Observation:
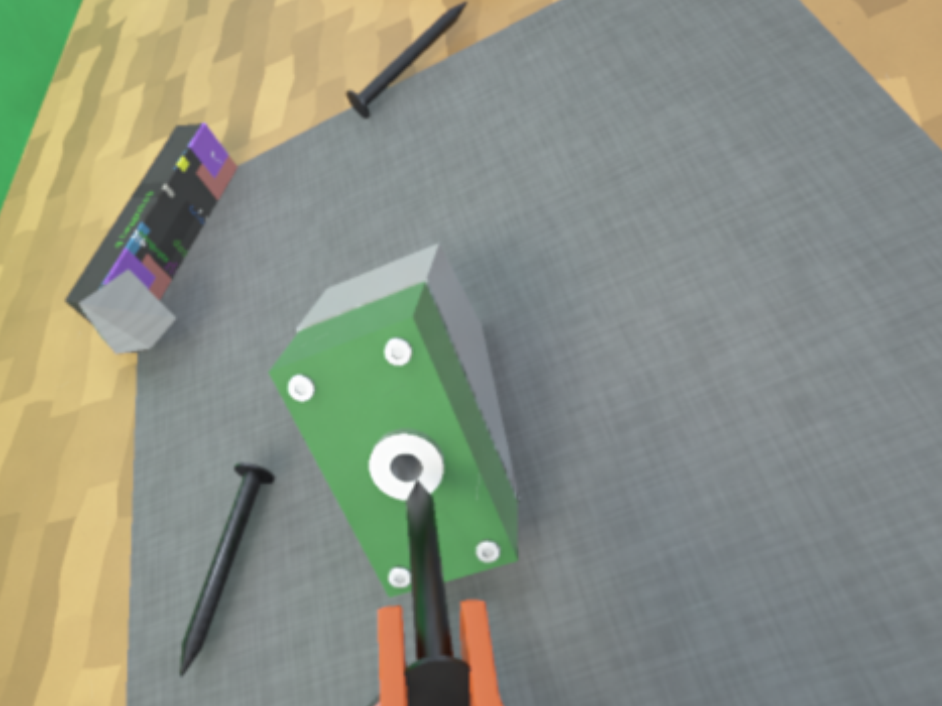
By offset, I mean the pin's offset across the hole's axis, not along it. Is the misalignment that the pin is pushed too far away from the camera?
Yes
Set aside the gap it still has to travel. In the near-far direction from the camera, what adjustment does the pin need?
Move it nearer the camera.
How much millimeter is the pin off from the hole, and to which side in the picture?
3 mm to the right
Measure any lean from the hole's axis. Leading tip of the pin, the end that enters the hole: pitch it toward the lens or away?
Toward the lens
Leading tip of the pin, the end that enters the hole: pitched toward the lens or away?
Away
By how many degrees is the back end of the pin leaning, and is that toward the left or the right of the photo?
8.3°, toward the right.
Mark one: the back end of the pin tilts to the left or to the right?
right
